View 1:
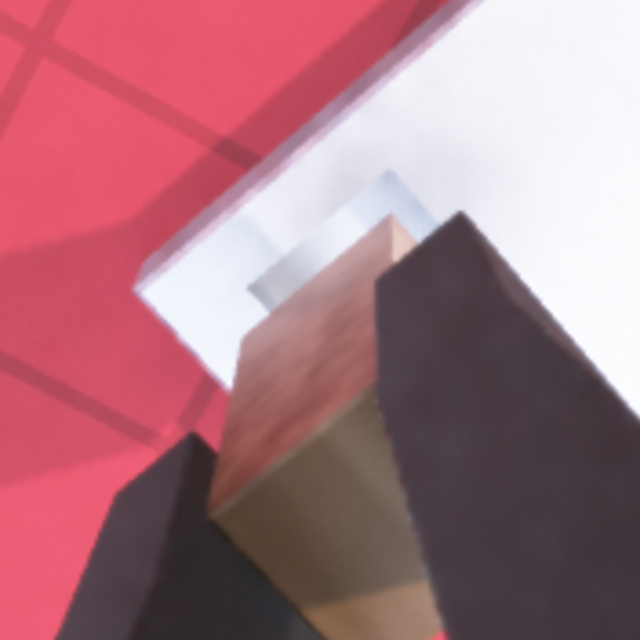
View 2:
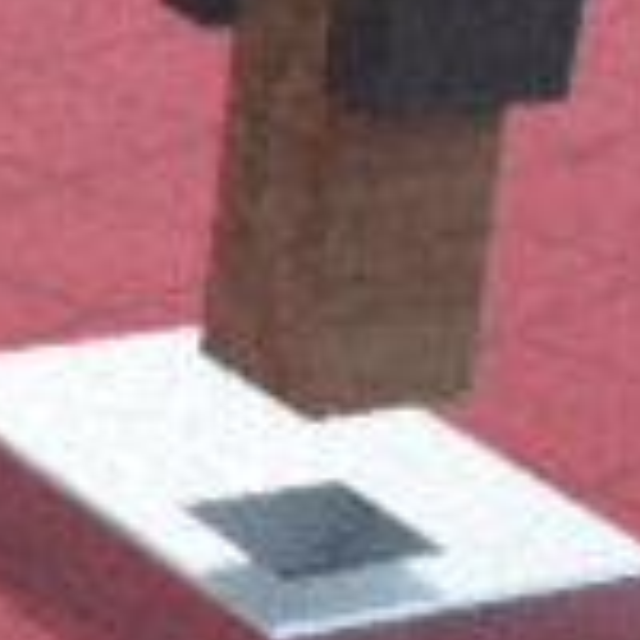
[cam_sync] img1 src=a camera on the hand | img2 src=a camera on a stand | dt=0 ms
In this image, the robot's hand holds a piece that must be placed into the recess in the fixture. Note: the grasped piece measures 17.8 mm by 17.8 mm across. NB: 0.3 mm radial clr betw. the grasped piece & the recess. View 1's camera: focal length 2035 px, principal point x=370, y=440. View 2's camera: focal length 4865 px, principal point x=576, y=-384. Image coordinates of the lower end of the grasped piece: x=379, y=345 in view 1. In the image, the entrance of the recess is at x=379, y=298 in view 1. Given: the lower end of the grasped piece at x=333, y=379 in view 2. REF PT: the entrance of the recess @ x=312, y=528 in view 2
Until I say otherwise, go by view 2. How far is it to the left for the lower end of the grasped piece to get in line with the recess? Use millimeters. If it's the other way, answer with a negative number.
+0.3

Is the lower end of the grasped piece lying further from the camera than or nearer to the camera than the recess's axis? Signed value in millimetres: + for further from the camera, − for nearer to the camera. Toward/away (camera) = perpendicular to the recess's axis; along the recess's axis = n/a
0.0

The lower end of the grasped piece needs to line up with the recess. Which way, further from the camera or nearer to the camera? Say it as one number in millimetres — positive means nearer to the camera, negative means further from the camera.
0.0

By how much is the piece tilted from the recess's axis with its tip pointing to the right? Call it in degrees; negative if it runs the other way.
0
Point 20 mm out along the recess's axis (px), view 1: x=380, y=361
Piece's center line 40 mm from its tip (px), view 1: x=382, y=510
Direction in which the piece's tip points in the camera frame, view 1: [0.00, -0.34, 0.94]
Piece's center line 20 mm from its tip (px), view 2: x=357, y=167
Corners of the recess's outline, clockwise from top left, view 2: x=173, y=504, x=339, y=479, x=453, y=552, x=284, y=581
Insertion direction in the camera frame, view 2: [-0.12, 0.97, 0.19]
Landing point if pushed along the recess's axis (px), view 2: x=315, y=529
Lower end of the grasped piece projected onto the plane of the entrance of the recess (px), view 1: x=379, y=300
